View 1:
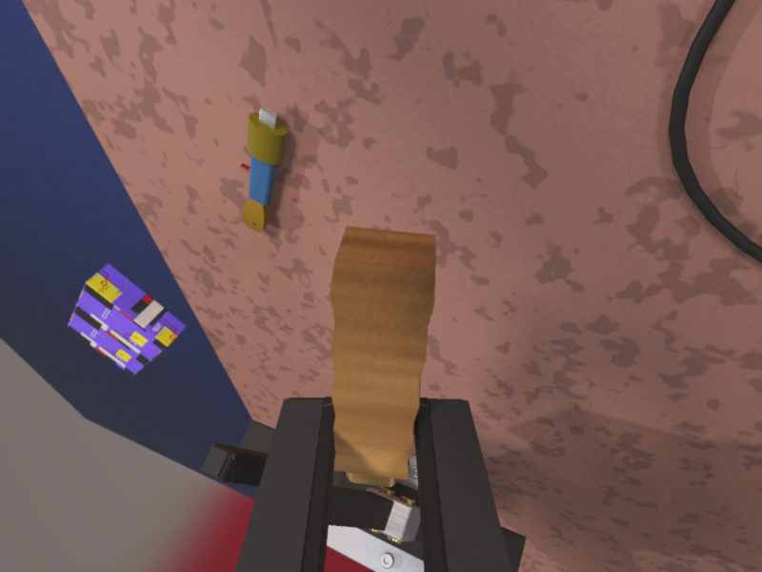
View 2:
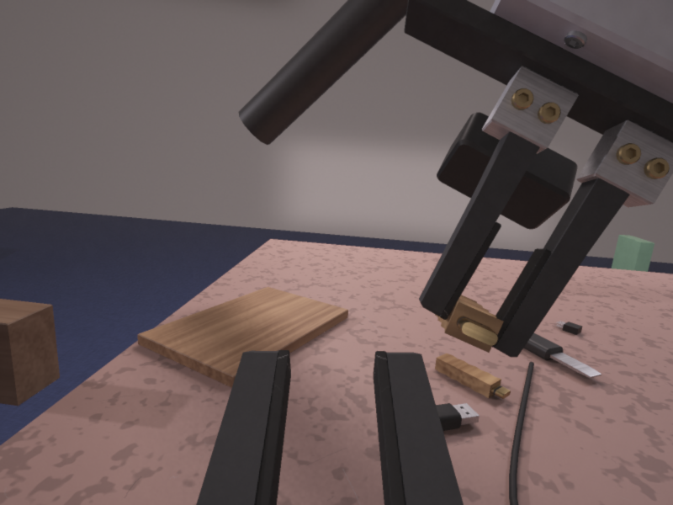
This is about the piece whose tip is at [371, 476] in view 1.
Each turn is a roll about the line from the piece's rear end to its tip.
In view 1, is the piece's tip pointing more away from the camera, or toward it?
away
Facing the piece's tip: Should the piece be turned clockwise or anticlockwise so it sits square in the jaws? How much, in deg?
6 degrees clockwise
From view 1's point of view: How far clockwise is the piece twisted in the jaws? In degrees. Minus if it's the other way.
6
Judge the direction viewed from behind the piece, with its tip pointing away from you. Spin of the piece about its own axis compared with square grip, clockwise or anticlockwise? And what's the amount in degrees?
6 degrees clockwise
